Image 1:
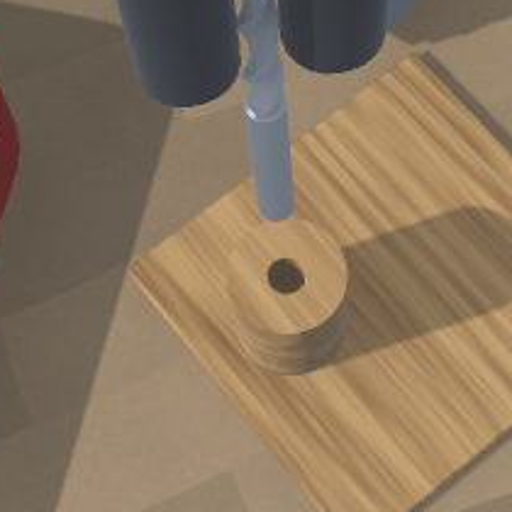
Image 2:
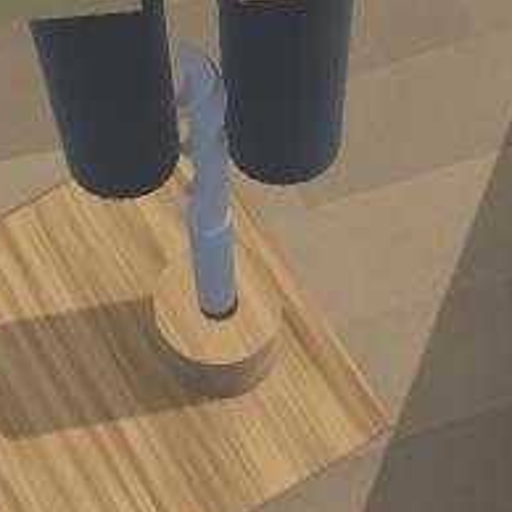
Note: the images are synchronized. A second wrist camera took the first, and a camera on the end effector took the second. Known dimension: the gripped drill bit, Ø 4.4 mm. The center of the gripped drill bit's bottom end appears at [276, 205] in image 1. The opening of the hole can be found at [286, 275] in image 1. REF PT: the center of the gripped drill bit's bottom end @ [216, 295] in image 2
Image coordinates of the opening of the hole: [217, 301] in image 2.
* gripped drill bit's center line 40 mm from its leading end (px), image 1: [260, 57]
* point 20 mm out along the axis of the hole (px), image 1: [280, 219]
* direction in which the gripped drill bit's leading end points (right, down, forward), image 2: [0.07, 0.31, 0.95]
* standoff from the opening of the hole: 15.6 mm
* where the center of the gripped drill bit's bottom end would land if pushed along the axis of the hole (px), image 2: [219, 330]
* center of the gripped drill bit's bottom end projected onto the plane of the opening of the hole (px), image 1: [281, 249]
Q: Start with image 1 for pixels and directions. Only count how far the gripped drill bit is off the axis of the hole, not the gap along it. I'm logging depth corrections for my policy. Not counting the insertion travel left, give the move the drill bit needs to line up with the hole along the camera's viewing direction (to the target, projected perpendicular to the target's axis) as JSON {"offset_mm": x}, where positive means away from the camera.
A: {"offset_mm": -3.5}
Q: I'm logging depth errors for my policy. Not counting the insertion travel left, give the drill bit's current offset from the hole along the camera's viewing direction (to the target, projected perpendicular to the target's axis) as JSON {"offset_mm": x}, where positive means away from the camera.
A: {"offset_mm": 3.5}
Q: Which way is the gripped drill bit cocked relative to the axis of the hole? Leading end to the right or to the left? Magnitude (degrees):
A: 0°
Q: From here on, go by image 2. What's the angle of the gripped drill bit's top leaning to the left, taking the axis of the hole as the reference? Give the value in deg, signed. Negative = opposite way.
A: 0
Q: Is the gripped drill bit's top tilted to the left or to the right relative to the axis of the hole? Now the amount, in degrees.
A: 0°
